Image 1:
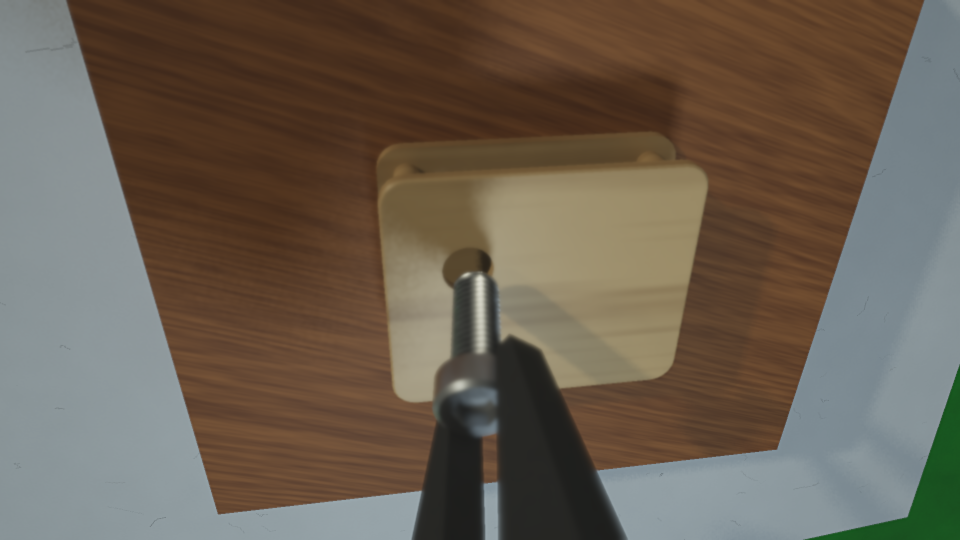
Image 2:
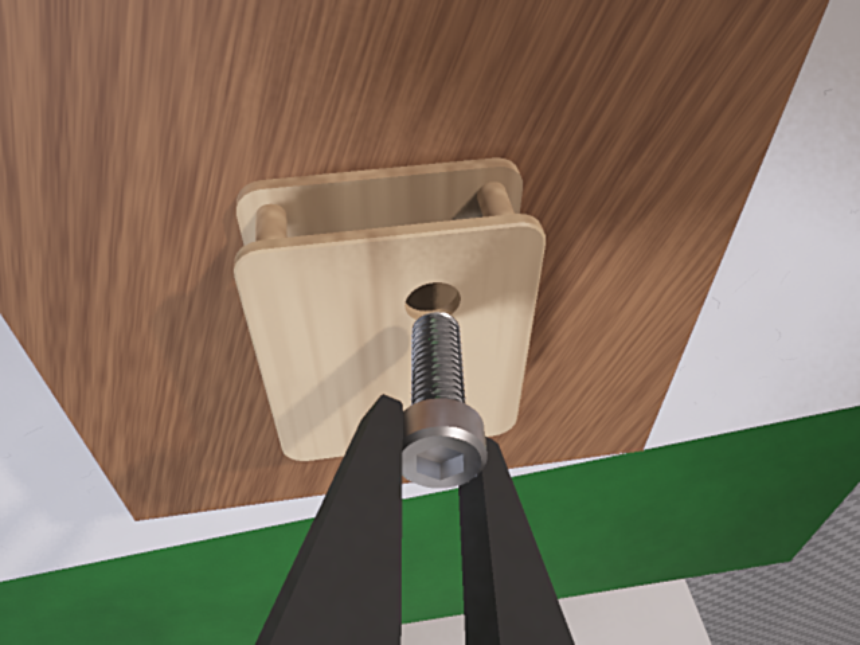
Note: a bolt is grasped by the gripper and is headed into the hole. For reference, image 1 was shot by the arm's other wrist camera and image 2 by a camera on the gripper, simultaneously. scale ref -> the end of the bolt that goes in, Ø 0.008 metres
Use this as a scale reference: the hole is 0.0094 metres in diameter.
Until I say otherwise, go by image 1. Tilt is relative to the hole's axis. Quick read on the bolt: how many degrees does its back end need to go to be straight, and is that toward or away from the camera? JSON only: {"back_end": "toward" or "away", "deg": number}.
{"back_end": "toward", "deg": 6.3}
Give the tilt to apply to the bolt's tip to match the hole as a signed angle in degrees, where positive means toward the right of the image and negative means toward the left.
-9.7°
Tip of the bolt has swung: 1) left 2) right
2
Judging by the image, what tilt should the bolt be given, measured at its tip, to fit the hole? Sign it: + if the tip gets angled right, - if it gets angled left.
-9.7°
